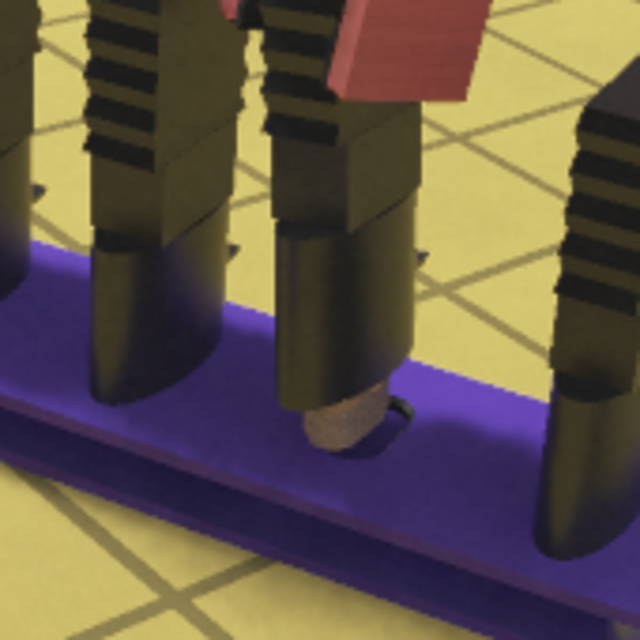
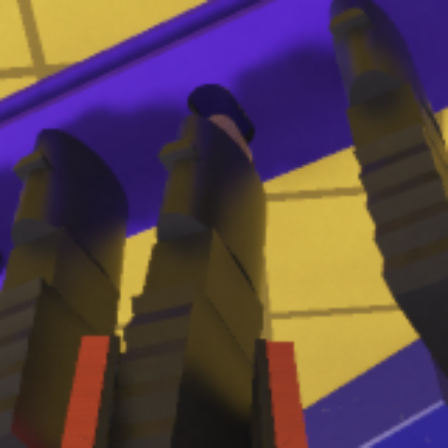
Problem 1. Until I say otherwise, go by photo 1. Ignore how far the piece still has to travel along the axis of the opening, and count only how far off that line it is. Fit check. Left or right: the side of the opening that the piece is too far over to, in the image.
Left
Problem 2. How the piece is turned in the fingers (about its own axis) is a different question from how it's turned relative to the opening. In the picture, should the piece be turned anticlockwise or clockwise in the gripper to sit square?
clockwise
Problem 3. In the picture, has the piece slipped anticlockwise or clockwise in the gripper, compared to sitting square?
anticlockwise
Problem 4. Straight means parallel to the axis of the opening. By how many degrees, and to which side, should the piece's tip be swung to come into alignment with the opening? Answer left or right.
4.3 degrees, left
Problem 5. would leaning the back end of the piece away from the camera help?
no
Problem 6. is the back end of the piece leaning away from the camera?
yes
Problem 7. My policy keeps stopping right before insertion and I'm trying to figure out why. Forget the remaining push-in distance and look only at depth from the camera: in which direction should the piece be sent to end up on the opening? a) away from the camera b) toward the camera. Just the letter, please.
a
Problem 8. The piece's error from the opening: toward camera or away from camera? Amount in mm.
Toward camera, 3.6 mm.
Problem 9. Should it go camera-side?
No.
